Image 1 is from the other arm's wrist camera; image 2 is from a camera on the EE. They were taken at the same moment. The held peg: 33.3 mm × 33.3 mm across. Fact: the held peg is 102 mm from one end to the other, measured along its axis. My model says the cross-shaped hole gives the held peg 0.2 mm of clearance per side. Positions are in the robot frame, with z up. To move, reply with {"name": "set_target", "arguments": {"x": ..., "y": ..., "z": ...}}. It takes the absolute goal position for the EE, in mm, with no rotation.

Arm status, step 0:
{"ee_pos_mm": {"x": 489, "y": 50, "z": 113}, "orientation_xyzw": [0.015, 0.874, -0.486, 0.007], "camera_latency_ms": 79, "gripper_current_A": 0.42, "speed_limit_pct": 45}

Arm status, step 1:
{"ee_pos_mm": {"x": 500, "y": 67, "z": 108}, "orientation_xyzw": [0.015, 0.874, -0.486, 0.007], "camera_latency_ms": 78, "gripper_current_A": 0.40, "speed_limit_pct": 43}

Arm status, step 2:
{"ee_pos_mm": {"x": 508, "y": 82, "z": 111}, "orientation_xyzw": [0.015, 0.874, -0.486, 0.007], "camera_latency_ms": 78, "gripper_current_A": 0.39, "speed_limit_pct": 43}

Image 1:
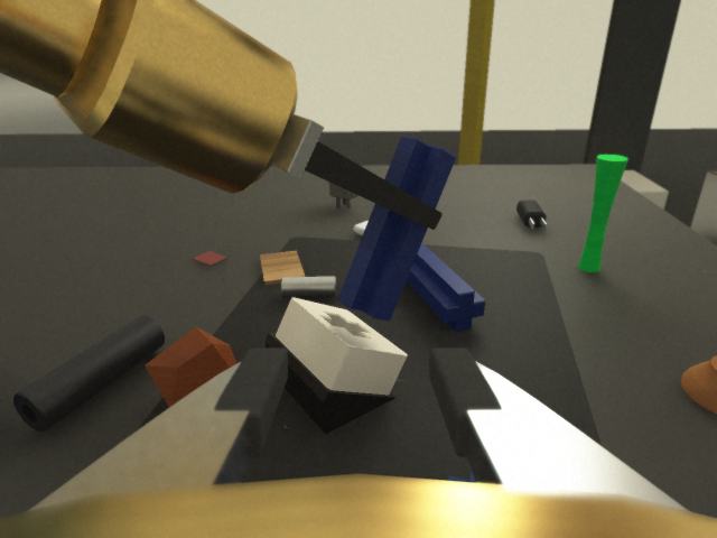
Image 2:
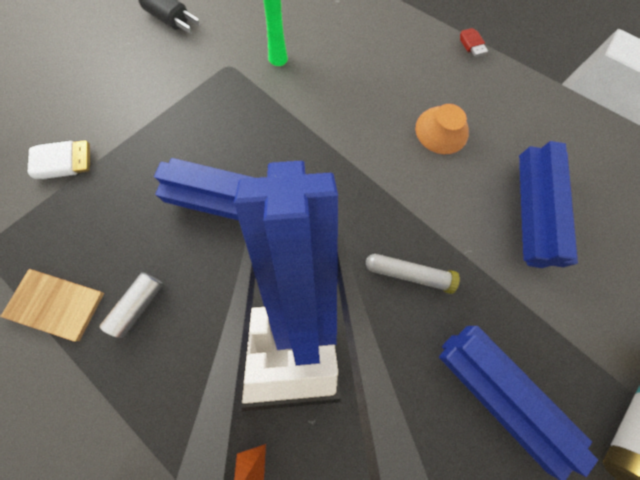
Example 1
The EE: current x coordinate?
508

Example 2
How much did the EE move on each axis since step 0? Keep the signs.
{"x": 19, "y": 32, "z": -2}
